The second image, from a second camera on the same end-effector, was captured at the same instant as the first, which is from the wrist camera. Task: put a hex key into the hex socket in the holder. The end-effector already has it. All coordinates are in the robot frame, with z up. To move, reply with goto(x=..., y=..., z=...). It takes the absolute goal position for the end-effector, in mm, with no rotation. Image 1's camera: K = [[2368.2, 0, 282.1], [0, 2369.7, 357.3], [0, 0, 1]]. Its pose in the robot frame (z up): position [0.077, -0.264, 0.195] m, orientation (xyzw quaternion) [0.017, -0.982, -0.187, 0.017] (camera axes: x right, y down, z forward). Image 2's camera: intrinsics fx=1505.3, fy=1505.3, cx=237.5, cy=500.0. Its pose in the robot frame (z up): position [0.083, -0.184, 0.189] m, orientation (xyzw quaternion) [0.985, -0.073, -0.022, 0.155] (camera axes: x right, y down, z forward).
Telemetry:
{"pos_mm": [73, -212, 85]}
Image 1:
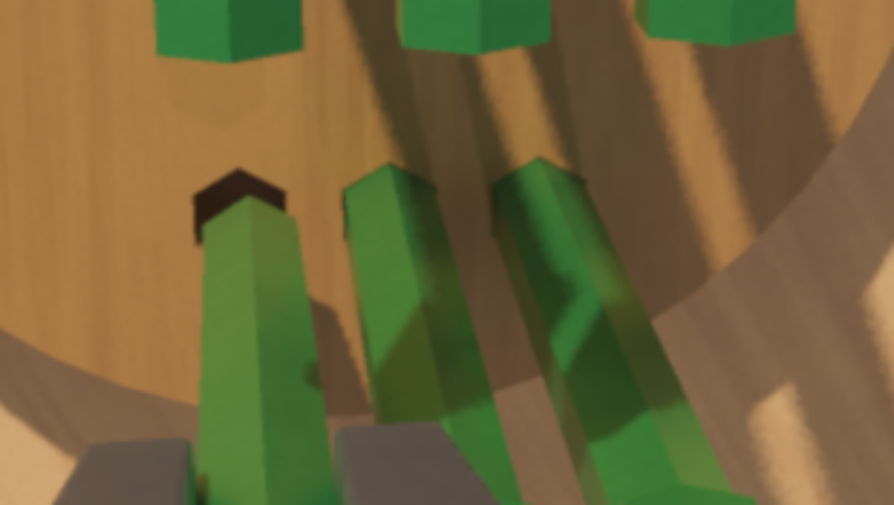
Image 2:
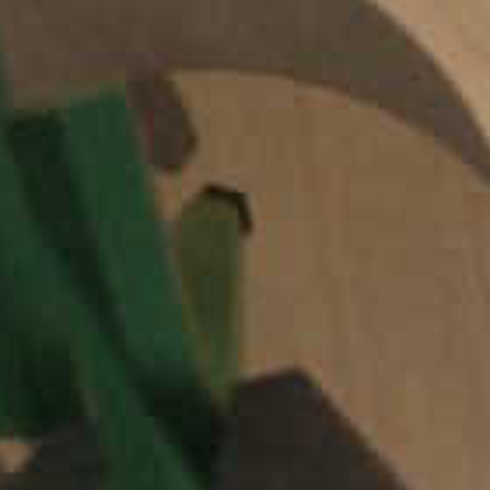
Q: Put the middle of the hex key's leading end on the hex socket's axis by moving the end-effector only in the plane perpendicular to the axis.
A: goto(x=74, y=-212, z=85)
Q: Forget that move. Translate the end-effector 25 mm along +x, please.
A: goto(x=98, y=-212, z=85)
